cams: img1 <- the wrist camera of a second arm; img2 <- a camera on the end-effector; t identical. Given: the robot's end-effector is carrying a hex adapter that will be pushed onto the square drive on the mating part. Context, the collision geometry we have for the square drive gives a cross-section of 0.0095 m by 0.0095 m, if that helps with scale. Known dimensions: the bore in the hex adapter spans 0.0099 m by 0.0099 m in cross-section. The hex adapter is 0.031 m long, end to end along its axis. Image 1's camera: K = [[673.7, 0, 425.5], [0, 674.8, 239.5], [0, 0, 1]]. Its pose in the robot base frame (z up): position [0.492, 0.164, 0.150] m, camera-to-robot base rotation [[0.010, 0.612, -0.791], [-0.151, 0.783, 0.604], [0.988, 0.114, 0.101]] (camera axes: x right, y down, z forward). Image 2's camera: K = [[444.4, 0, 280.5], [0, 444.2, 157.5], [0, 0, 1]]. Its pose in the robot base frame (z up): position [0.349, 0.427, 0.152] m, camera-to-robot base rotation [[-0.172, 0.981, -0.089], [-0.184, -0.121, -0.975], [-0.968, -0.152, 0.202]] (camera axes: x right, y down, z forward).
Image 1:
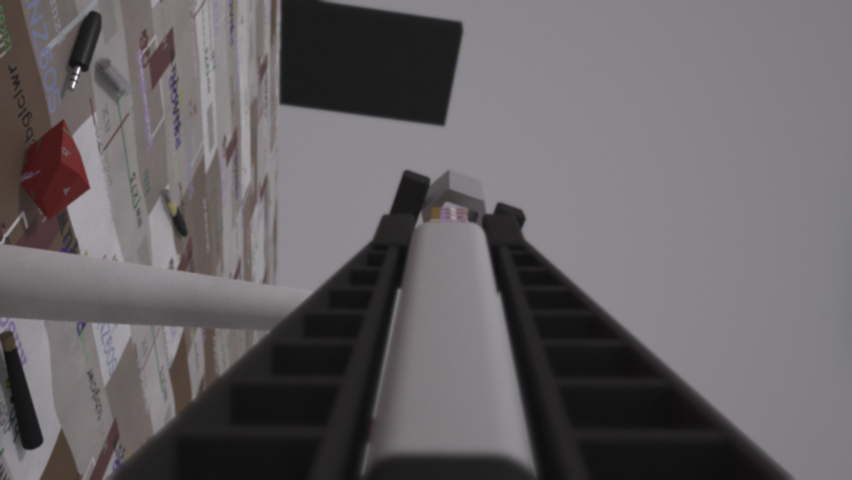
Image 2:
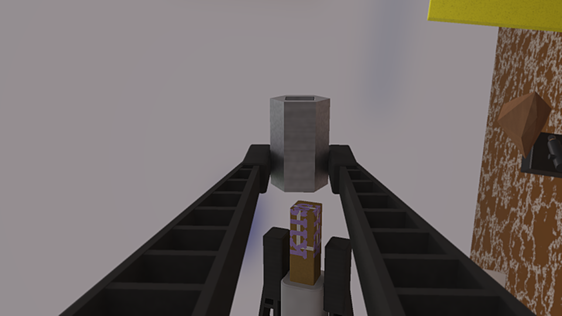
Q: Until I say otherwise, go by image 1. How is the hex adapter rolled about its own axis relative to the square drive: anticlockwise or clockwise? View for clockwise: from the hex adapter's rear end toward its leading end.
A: Anticlockwise
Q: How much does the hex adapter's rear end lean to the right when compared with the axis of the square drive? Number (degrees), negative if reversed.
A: 0
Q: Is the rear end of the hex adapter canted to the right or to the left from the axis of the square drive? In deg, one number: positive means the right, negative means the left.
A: 0
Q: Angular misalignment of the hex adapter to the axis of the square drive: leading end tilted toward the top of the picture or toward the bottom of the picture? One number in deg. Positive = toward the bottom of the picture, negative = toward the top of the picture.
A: 0
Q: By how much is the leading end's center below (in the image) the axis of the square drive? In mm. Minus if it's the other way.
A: 2
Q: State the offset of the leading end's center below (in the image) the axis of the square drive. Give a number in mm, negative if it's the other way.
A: 2
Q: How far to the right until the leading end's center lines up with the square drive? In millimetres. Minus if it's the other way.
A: -2
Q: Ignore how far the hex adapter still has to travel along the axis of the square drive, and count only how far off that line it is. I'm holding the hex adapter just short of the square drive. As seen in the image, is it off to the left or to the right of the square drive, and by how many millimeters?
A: To the right, 2 mm
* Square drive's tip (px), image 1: [448, 225]
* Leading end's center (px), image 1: [456, 223]
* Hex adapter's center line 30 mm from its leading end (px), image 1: [455, 200]
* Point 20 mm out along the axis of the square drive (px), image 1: [448, 208]
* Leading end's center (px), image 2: [299, 184]
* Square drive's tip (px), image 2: [306, 206]
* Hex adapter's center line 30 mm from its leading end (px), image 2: [299, 99]
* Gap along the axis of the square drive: 9 mm
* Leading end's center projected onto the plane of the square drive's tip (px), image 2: [299, 206]
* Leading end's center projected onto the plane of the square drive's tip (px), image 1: [456, 231]
